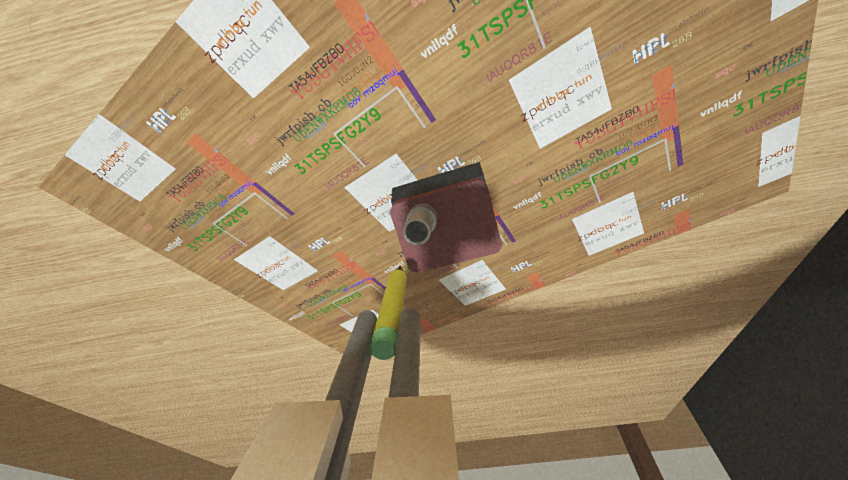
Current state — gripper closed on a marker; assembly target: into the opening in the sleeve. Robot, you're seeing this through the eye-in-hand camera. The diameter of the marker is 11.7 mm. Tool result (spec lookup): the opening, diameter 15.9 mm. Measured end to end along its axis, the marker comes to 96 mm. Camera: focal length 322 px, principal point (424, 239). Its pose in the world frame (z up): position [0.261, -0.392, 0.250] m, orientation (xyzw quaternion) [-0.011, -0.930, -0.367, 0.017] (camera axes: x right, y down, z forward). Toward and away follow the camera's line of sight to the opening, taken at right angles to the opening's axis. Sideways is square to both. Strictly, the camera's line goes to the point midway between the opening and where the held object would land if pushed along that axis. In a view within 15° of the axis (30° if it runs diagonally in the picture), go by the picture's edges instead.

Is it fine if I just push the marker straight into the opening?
No. Swing the marker's back end 5° to the left and 3° away from the viewer, pivoting on its leading end. Move the marker 26.9 mm toward the viewer. Then push it straight in.

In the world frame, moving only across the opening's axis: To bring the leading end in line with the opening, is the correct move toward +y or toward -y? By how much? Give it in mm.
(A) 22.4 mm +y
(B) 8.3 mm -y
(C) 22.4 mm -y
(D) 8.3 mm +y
C

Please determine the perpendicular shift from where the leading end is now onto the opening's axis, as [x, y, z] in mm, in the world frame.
[-11.8, -22.4, -9.0]

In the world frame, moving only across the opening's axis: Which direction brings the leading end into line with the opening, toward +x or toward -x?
-x

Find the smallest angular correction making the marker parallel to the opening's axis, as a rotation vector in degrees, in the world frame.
[0, 5, 2]
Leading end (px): (400, 266)
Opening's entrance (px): (416, 231)
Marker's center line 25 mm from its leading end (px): (397, 280)
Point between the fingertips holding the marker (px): (389, 321)
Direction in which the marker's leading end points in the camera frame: [0.01, -0.29, 0.96]
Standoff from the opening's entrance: 4.8 mm
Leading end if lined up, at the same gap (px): (415, 233)
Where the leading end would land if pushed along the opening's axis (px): (401, 263)
